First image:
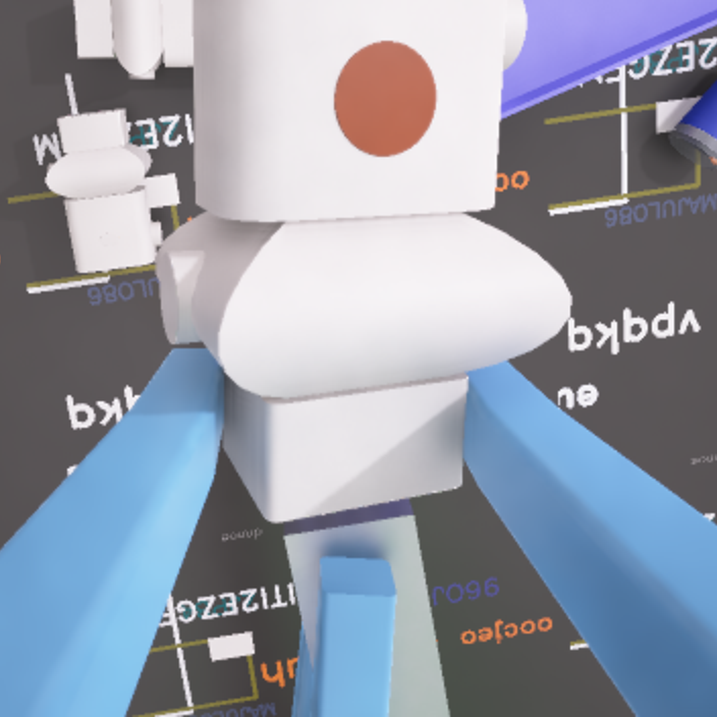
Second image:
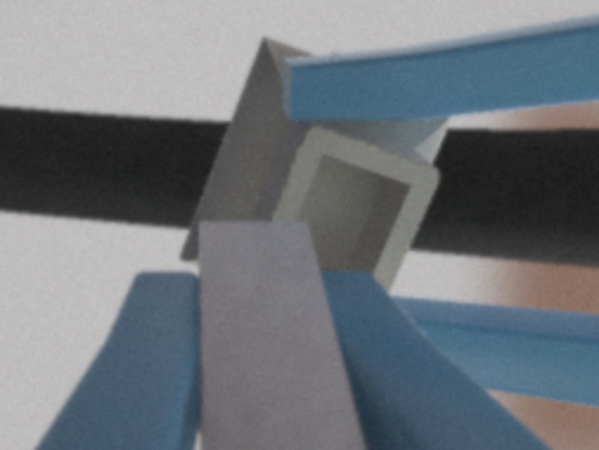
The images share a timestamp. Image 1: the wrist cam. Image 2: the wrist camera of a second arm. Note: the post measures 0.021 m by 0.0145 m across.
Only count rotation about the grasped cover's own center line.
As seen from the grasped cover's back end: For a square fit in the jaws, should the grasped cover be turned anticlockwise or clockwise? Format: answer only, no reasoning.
Clockwise
